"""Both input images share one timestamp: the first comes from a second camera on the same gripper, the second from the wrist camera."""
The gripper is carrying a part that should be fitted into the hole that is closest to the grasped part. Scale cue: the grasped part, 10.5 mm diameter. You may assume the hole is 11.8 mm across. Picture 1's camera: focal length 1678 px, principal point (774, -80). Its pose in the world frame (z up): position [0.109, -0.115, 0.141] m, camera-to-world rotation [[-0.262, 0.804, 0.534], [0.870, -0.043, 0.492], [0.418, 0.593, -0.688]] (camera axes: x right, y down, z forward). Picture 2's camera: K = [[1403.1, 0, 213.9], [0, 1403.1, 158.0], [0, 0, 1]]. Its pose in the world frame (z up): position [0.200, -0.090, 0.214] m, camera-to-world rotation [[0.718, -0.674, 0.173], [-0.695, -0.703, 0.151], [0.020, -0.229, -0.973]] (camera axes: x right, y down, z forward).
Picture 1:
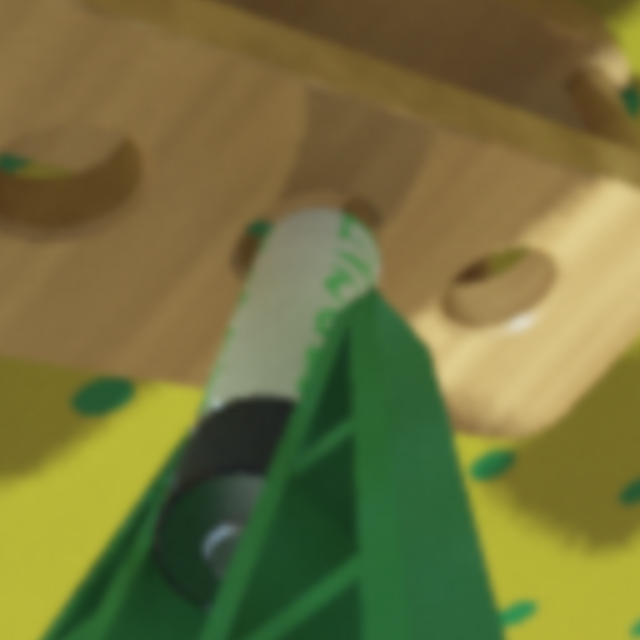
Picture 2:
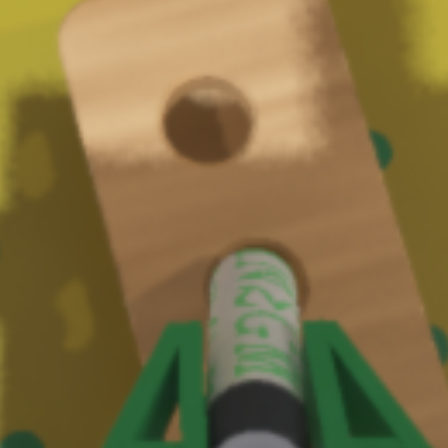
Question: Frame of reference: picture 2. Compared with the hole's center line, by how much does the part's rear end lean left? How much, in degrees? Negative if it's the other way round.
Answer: +1.9

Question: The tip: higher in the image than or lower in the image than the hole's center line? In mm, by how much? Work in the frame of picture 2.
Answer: 0.1 mm lower

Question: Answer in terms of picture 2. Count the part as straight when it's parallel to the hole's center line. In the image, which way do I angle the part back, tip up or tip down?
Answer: Tip down

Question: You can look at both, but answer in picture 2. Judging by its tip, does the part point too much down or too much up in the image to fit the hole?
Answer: up
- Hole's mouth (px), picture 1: (308, 245)
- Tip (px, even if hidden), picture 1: (319, 262)
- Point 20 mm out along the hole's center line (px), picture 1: (364, 423)
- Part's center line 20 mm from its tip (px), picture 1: (289, 366)
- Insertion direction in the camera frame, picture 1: [-0.42, -0.59, 0.69]
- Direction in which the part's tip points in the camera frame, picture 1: [-0.15, -0.20, 0.97]
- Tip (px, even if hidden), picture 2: (253, 287)
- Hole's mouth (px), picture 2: (256, 289)
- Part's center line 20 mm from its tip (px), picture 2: (254, 360)
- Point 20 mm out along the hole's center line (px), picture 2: (265, 264)
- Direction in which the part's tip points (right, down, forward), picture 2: [0.02, -0.32, 0.95]
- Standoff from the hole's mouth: 2.7 mm
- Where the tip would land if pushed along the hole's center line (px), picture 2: (252, 290)
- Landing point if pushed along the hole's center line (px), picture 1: (312, 240)
